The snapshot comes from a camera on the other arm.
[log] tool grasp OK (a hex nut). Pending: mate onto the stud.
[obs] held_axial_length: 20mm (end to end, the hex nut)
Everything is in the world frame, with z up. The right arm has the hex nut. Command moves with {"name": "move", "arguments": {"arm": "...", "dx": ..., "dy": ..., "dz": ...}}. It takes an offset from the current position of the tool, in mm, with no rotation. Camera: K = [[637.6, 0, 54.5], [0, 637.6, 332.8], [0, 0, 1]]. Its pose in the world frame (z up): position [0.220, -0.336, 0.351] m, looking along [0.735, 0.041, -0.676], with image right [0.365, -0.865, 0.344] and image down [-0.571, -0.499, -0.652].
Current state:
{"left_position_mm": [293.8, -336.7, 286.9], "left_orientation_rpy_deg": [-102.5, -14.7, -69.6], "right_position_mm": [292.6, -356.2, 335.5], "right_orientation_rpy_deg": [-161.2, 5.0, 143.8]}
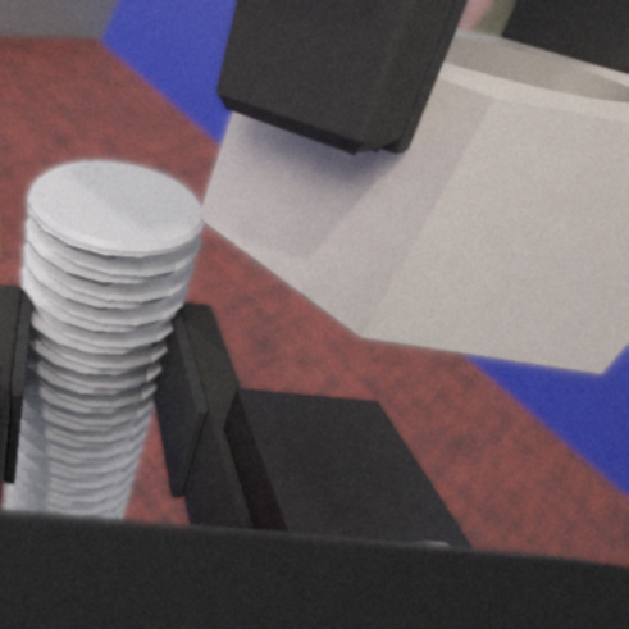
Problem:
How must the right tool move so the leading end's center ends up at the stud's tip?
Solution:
{"name": "move", "arguments": {"arm": "right", "dx": 3.0, "dy": 29.9, "dz": -12.7}}
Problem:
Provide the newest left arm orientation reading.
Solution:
[-102.5, -14.7, -69.6]
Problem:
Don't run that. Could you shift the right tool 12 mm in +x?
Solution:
{"name": "move", "arguments": {"arm": "right", "dx": 12.0, "dy": 0.0, "dz": 0.0}}
